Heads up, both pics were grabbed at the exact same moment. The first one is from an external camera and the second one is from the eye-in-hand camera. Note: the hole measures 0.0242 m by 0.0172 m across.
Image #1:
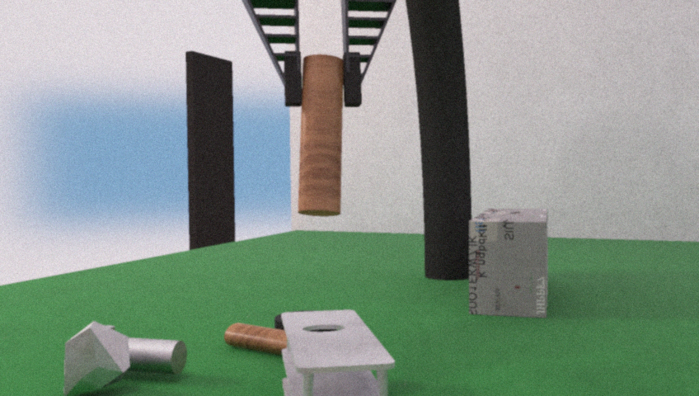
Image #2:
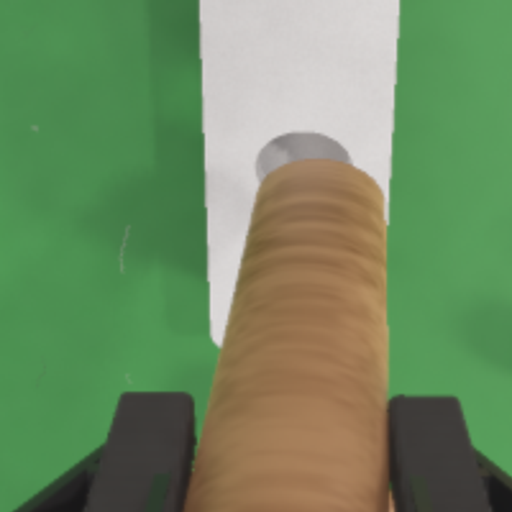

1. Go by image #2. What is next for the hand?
Tilt the held item's rear end 4 deg to the right and 15 deg toward the top of the picture, pivoting on its leading end. Shift the held item 2 mm to the left and 3 mm toward the bottom of the picture. Then push it straight in.
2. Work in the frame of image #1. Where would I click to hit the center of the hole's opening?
[324, 328]
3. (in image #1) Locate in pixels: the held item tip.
[319, 213]
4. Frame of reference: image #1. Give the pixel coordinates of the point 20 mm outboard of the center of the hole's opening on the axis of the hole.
[323, 292]
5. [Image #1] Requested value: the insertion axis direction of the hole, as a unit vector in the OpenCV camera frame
[0.01, 1.00, 0.04]
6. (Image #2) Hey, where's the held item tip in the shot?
[320, 203]
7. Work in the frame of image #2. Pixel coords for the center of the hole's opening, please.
[304, 168]
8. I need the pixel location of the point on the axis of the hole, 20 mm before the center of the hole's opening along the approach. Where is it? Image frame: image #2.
[305, 181]
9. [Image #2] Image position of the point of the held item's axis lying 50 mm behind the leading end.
[303, 363]
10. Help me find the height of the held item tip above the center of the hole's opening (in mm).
64 mm
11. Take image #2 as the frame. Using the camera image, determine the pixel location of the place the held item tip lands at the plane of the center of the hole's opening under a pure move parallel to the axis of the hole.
[313, 155]
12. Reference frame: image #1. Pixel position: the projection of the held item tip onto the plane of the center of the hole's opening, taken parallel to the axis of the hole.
[320, 329]
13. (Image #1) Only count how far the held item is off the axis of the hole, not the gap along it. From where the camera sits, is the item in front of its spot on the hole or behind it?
in front
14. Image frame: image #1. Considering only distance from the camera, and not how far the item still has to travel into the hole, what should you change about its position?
Move it farther from the camera
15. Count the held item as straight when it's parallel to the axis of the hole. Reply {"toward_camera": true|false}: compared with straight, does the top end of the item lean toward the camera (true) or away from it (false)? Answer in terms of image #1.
{"toward_camera": false}
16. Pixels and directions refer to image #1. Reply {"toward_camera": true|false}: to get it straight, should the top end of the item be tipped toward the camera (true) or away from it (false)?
{"toward_camera": true}
